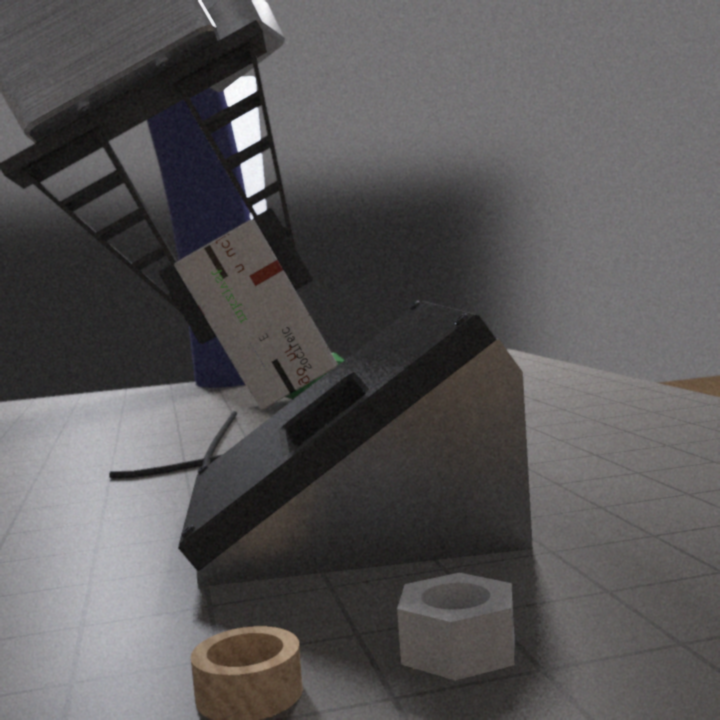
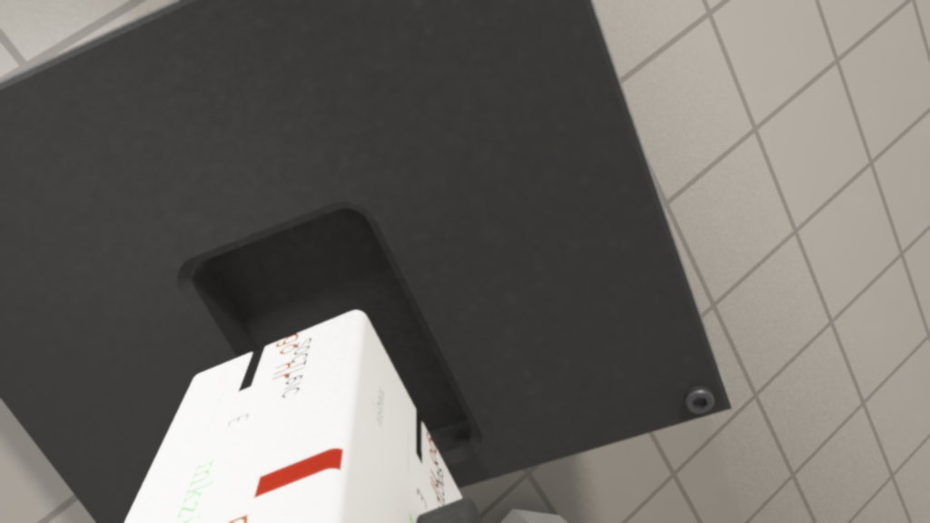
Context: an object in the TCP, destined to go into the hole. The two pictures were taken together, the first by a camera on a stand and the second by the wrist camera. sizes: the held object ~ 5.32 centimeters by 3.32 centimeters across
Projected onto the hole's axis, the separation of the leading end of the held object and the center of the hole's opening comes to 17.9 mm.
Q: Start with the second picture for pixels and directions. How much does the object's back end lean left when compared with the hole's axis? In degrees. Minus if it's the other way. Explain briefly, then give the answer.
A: Leading end at (342, 458)
10 mm back along its center line: (338, 492)
If it were straight, that would be at (331, 495)
The difference has a component of 5.3 px right
At about 5.78 px/mm, that's 5.3 / 5.78 = 0.9 mm
Its back end leans asin(0.9 / 10) = 5° that way, so its leading end points left
Final answer: -5
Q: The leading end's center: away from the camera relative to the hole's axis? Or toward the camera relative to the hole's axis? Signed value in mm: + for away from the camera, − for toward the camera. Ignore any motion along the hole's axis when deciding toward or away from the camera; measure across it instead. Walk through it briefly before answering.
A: The second picture: leading end at (342, 458), hole at (335, 364)
The first picture: leading end at (296, 379), hole at (321, 410)
Let g be the gap along the axis, d the offset away from the second picture's camera, and s the offset to the right in the second picture
s ≈ 7.1 mm
In the second picture it looks 15.7 mm out along the axis: 0.57 g + 0.82 d - 0.03 s = 15.7
In the first picture it looks 15.9 mm out along the axis: 0.98 g - 0.13 d - 0.12 s = 15.9
Solving: g = 18.0 mm, d = 6.9 mm
Final answer: 6.9
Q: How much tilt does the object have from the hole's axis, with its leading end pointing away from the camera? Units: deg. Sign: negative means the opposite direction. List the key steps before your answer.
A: Leading end at (342, 458)
10 mm back along its center line: (338, 492)
If it were straight, that would be at (331, 495)
The difference has a component of 4.1 px toward the camera
At about 4.45 px/mm, that's 4.1 / 4.45 = 0.9 mm
Its back end leans asin(0.9 / 10) = 5° that way, so its leading end points away from the camera
Final answer: 5
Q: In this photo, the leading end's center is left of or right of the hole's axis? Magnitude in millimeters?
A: Right, 7.1 mm
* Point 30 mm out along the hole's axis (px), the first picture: (276, 353)
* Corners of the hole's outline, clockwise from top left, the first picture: (282, 426), (350, 373), (366, 393), (287, 454)
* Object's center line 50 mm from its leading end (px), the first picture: (232, 270)
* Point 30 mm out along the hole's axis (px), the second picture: (299, 461)
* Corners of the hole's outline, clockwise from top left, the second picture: (178, 273), (356, 205), (478, 447), (317, 496)
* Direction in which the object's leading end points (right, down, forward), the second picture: [-0.07, -0.38, 0.92]
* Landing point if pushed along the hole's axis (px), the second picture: (359, 402)
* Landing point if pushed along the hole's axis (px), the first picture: (324, 414)
